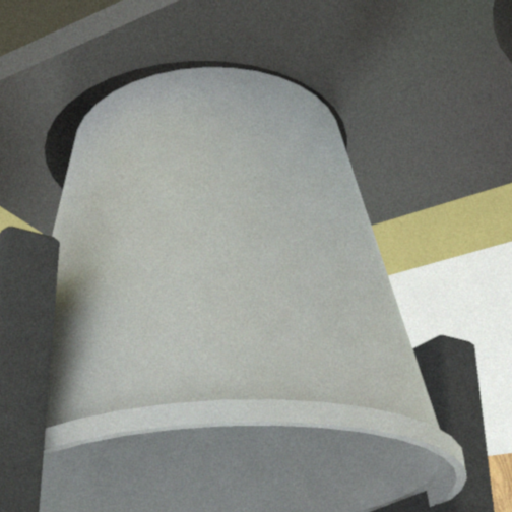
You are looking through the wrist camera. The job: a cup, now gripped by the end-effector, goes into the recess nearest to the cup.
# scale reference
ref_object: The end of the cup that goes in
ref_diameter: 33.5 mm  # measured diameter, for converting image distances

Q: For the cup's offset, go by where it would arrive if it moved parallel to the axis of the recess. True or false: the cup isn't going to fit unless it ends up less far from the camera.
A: False
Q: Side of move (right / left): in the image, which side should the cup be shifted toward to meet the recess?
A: Left
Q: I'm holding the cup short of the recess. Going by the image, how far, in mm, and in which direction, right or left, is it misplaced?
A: 1.4 mm, right
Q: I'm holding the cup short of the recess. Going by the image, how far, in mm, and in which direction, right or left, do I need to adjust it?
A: 1.4 mm, left
